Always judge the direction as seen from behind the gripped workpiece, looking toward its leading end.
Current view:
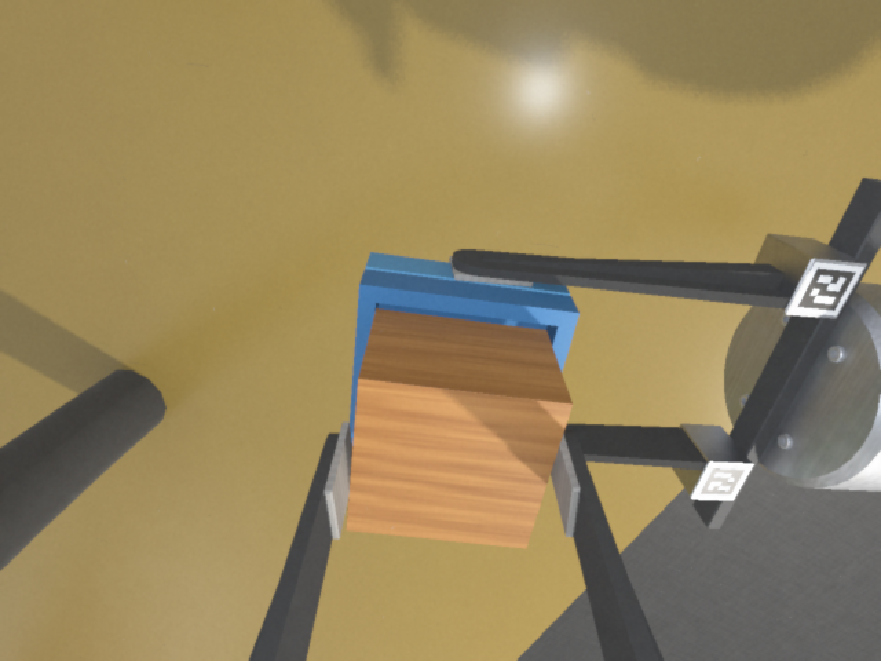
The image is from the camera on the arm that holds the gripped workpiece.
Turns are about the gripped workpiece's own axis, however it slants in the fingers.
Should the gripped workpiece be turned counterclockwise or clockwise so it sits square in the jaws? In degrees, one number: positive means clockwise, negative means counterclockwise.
-9
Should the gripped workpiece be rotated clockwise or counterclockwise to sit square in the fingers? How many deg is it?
9° counterclockwise
